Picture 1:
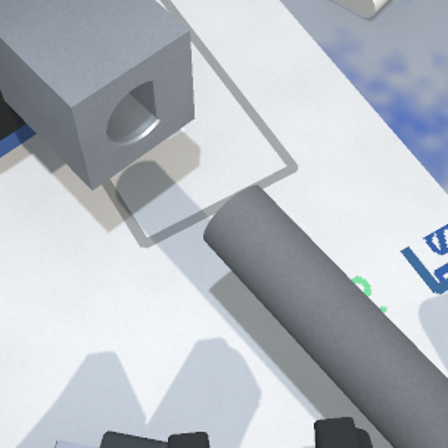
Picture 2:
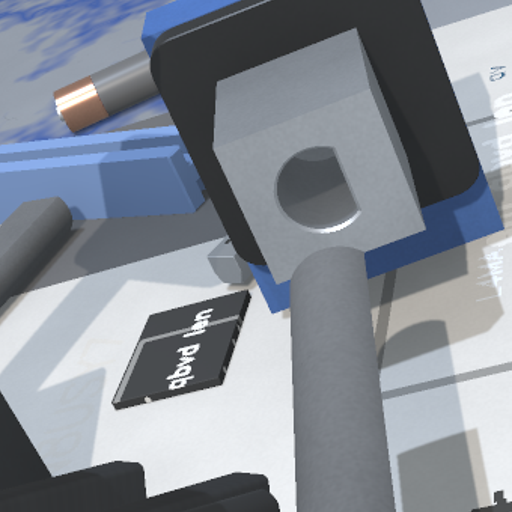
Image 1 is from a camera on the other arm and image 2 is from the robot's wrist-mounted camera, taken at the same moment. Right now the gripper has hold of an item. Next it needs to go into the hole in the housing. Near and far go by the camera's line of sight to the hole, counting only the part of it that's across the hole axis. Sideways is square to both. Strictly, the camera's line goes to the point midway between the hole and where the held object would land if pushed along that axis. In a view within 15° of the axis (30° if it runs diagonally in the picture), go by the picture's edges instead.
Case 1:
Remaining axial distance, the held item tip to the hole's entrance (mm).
28 mm
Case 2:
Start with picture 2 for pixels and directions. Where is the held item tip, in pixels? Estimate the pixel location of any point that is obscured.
[338, 288]
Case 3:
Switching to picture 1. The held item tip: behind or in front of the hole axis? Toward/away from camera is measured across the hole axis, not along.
Behind
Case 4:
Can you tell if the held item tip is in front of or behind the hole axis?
Behind
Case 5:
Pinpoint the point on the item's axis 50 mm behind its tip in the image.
[425, 417]
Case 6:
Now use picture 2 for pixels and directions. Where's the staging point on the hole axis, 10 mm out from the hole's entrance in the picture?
[324, 216]
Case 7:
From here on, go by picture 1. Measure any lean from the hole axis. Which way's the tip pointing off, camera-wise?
Toward the camera.
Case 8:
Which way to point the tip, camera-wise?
Away from the camera.
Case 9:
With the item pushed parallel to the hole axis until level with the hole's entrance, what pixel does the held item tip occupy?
[140, 125]
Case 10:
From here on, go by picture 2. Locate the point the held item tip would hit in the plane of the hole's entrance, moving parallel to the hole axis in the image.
[328, 208]
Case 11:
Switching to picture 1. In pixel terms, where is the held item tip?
[233, 214]
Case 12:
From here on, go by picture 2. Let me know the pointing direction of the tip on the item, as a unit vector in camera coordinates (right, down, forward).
[-0.04, -0.52, 0.86]
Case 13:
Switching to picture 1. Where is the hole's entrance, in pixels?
[139, 113]
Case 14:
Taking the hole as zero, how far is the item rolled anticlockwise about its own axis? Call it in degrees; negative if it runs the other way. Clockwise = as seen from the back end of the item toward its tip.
-16.5
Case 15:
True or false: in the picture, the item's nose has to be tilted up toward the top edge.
False
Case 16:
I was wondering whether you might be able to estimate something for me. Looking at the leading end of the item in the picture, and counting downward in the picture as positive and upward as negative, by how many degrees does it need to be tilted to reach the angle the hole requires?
+2.8°
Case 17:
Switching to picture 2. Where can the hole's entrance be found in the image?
[321, 190]
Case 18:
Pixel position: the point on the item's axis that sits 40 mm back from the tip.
[353, 457]
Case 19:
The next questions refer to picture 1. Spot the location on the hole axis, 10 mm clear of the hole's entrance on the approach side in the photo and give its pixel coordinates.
[171, 144]
